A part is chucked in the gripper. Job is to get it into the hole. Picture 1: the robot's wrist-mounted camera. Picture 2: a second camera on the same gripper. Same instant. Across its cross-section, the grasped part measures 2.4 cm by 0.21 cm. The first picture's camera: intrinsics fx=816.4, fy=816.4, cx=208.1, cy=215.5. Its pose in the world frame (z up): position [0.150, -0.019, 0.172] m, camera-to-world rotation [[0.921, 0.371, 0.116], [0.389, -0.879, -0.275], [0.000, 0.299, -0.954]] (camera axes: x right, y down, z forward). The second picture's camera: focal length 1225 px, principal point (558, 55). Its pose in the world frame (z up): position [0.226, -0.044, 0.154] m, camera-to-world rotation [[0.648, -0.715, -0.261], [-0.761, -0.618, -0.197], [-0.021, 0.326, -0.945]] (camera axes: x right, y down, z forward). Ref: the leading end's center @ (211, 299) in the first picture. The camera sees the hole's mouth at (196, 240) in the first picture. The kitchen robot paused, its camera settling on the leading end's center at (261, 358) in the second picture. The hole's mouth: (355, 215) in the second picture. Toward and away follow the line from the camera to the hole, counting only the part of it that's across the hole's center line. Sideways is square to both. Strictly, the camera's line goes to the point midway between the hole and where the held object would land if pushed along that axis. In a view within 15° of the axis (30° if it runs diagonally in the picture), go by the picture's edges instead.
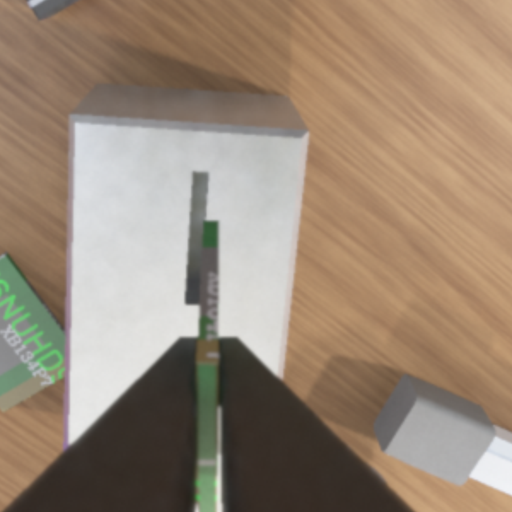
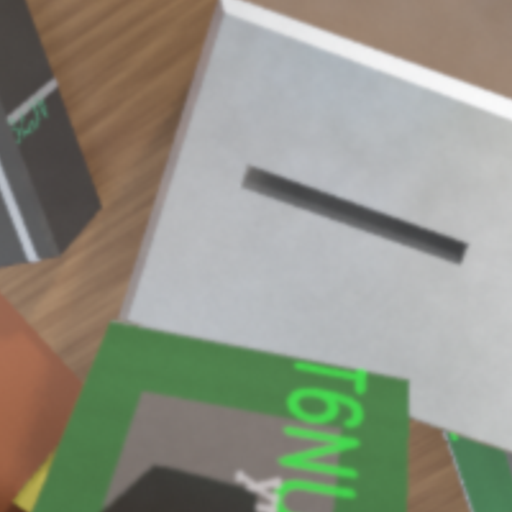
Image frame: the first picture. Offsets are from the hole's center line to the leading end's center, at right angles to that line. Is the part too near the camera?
Yes

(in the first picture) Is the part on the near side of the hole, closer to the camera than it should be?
Yes

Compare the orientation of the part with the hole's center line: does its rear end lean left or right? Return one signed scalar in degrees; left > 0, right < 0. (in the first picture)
1

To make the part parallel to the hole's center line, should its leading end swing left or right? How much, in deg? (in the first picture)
Left, 1°

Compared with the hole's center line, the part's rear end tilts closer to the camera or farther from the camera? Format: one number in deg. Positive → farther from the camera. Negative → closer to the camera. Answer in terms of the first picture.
7

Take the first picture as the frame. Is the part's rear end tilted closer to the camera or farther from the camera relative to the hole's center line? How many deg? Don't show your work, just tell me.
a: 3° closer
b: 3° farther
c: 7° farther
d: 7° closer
c

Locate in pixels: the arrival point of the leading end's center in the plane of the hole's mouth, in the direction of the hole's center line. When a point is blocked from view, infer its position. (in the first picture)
(210, 226)

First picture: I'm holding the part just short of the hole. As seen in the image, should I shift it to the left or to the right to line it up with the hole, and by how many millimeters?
To the left, 2.5 mm

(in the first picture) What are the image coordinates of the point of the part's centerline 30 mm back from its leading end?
(207, 448)

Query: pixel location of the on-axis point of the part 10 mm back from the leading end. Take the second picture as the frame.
(244, 441)

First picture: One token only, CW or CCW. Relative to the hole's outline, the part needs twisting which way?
CW

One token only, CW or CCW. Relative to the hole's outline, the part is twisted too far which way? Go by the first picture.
CCW

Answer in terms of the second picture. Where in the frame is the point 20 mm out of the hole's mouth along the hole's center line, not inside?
(316, 314)

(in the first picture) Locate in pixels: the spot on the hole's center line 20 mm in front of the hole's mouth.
(194, 283)

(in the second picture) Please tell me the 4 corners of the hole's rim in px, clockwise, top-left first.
(247, 163), (469, 243), (460, 265), (239, 187)

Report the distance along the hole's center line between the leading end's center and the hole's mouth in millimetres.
32.0 mm

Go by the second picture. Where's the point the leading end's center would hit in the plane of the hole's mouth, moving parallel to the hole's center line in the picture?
(337, 188)

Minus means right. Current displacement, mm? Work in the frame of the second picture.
2.8 mm

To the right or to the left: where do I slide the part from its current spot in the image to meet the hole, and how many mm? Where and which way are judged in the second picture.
To the right, 2.8 mm
